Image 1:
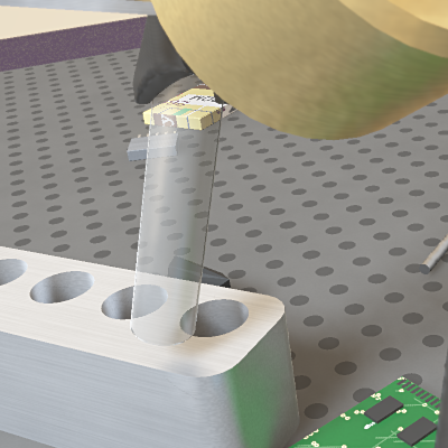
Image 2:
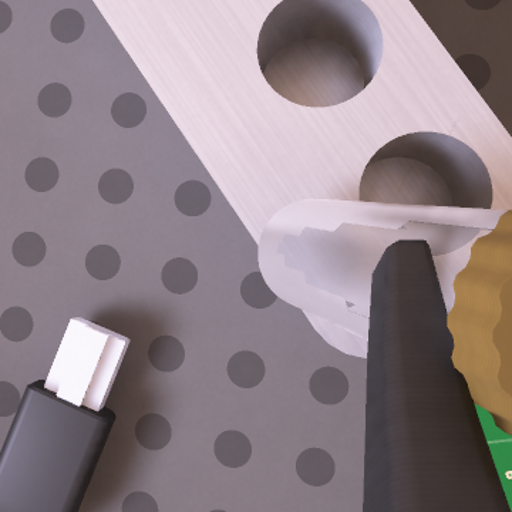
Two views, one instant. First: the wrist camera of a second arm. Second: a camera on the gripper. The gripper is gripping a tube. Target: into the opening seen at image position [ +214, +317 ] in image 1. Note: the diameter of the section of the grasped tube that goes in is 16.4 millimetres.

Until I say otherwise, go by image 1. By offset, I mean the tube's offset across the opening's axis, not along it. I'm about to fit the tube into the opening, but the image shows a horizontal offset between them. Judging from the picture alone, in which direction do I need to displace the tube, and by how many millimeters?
Right, 13.9 mm.
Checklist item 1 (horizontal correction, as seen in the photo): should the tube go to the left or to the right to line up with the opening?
Right
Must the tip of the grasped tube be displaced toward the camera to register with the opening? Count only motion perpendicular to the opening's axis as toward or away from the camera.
No
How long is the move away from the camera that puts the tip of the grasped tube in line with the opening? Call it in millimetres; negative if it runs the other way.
+13.7
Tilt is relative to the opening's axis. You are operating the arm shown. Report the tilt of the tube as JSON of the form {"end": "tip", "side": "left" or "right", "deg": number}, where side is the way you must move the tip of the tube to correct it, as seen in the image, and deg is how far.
{"end": "tip", "side": "right", "deg": 15}
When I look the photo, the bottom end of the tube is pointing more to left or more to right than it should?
left
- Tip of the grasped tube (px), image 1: x=162, y=330
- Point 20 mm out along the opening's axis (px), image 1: x=203, y=254
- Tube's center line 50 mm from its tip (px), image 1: x=182, y=149
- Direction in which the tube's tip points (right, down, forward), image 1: [-0.17, 0.93, 0.33]
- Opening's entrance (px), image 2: x=424, y=193
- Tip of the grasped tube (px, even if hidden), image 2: x=311, y=253
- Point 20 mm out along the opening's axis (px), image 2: x=445, y=182
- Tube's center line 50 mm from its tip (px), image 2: x=452, y=289
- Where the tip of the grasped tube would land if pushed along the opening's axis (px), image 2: x=309, y=254
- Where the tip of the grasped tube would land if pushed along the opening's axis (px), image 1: x=167, y=355
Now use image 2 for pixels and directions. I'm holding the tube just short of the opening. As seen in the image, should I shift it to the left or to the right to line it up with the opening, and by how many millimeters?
To the right, 17.2 mm
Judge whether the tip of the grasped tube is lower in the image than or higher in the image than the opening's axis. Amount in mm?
Lower, 9.2 mm
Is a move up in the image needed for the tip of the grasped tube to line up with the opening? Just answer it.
Yes
